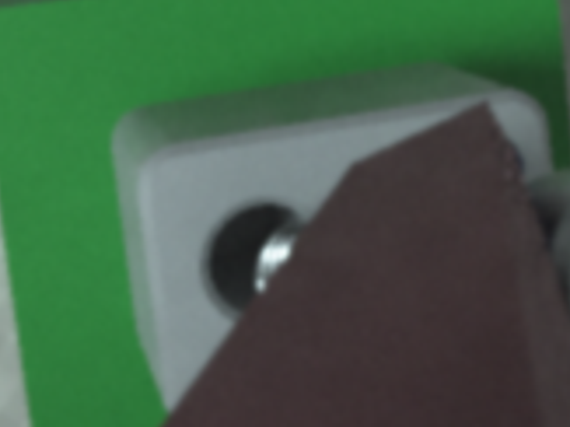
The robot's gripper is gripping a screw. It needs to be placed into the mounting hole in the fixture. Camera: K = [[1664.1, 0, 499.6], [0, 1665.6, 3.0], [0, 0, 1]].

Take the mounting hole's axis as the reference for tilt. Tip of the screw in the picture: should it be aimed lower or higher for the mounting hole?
higher
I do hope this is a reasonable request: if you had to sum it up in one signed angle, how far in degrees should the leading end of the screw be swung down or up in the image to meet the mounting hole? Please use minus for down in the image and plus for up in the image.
+10°
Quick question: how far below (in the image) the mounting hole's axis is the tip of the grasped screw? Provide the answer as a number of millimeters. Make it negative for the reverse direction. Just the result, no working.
0
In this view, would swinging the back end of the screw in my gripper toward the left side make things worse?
No
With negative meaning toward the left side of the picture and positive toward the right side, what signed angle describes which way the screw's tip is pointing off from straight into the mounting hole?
-17°
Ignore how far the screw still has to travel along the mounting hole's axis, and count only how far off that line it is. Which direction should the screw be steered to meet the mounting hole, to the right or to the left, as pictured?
It should be steered to the left.
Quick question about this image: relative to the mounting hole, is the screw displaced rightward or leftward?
It's displaced rightward.
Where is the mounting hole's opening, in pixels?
x=267, y=262
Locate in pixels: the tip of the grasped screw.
x=302, y=273
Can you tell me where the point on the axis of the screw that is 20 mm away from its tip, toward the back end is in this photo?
x=394, y=274
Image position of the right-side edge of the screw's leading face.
x=347, y=269
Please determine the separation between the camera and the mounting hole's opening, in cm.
19.5 cm
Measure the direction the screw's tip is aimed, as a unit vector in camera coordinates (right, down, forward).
[-0.57, 0.13, 0.82]
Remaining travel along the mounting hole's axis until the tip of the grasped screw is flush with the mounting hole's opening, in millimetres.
7 mm
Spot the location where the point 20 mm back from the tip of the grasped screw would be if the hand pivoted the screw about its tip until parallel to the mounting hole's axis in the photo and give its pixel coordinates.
x=340, y=317
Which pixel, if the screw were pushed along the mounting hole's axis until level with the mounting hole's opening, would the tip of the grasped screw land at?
x=290, y=260
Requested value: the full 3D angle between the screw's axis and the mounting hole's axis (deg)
20
